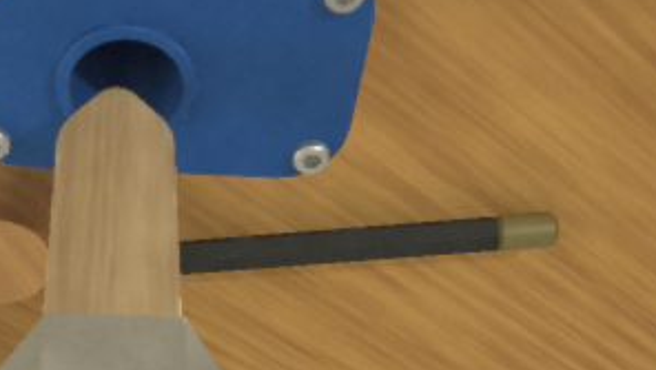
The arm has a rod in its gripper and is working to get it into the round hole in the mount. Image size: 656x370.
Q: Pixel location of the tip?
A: (116, 108)

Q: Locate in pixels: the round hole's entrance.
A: (126, 88)

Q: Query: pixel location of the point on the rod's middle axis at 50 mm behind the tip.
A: (111, 352)

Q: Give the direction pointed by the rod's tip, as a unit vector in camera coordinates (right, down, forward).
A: [0.00, -0.68, 0.74]

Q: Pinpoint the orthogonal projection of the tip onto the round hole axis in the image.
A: (125, 104)

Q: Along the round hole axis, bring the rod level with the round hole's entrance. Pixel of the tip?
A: (116, 92)

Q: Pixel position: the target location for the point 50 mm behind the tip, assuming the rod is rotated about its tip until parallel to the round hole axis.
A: (111, 359)

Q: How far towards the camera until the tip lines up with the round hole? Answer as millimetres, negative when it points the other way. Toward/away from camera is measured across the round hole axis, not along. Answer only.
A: +1

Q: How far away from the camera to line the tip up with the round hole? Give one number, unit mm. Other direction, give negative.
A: -1

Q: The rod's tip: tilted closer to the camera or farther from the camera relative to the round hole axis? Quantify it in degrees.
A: Farther, 1 degree

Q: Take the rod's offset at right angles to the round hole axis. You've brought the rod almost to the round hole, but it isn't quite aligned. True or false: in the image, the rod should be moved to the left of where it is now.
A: False
